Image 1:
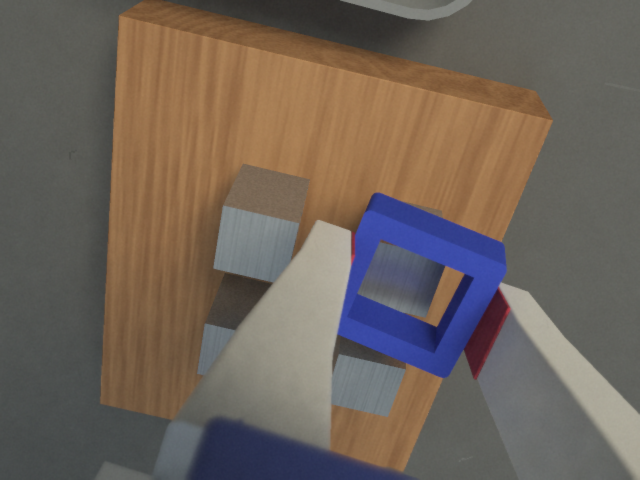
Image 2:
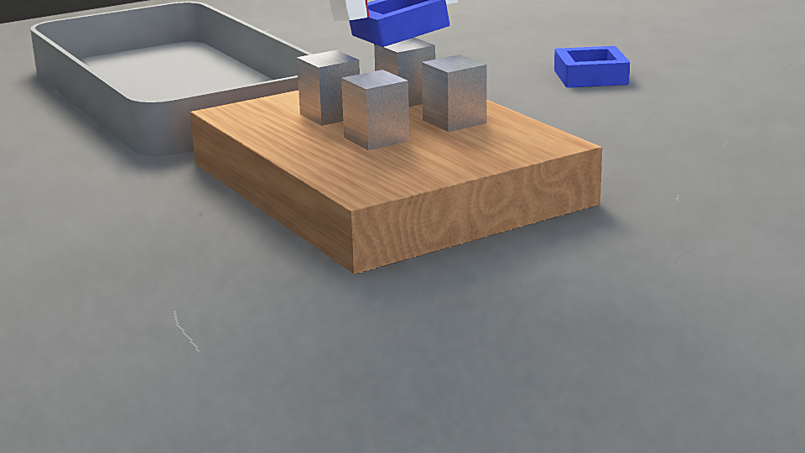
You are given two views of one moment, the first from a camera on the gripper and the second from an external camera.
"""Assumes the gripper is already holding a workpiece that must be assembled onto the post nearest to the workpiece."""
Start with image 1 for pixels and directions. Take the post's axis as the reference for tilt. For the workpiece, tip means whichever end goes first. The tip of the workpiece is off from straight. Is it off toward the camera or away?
away
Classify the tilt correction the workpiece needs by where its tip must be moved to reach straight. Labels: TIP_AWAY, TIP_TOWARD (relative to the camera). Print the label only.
TIP_TOWARD
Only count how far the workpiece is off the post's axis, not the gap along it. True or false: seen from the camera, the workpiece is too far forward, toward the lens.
True
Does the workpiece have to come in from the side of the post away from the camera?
No
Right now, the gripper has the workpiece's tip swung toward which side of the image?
Right
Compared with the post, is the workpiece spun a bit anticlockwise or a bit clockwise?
clockwise
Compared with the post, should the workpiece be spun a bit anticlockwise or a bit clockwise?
anticlockwise
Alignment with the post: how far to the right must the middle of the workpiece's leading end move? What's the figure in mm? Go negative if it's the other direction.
-3
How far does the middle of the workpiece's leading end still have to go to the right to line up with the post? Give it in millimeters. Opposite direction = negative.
-3
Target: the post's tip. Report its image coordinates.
(400, 280)
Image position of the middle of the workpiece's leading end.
(412, 274)
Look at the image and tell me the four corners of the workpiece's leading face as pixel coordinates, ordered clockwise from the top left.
(374, 189), (507, 243), (448, 352), (327, 301)
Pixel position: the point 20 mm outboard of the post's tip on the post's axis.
(401, 328)
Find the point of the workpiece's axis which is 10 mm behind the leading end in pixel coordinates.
(409, 293)
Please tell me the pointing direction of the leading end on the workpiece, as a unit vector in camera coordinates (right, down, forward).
[0.21, -0.41, 0.89]
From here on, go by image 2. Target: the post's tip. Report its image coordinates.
(404, 44)
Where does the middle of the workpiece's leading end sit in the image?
(400, 30)
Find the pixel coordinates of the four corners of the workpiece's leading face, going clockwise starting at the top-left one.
(350, 35), (417, 15), (451, 25), (382, 47)
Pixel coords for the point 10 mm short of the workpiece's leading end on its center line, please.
(396, 8)
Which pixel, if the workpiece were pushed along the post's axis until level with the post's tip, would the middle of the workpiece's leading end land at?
(400, 41)
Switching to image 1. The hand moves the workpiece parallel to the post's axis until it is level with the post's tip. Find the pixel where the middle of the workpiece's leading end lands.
(412, 264)
